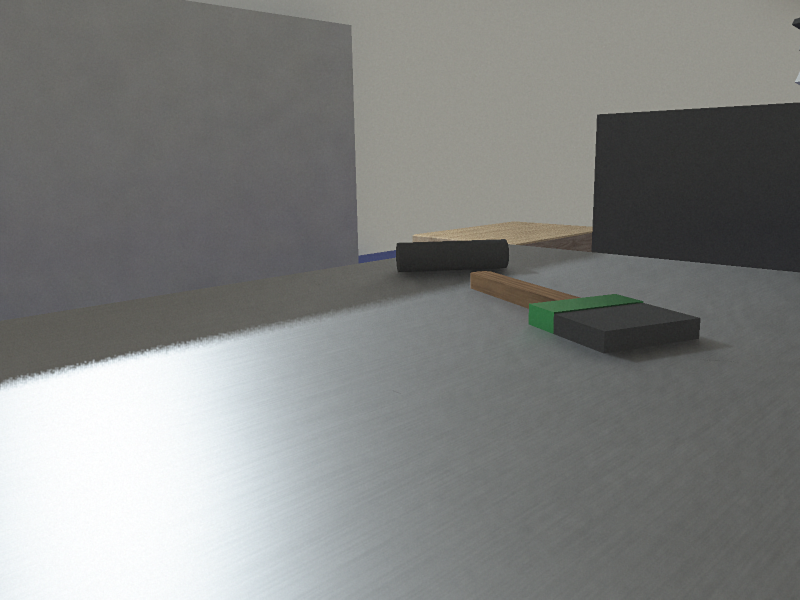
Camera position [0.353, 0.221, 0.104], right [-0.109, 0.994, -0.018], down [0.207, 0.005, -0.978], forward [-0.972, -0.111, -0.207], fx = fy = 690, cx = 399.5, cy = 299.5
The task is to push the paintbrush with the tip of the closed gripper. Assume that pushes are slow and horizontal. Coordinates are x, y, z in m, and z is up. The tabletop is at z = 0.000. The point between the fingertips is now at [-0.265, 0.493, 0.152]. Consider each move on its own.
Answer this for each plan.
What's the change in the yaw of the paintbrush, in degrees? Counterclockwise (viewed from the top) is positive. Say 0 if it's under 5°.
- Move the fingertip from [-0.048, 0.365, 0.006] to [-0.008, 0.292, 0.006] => -32
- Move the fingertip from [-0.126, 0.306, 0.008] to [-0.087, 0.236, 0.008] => 36
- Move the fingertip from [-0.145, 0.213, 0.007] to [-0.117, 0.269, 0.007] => -21
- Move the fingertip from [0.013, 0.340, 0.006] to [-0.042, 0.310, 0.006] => 0
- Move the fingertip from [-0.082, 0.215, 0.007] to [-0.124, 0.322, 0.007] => -51
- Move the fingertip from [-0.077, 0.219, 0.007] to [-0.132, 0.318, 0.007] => -48
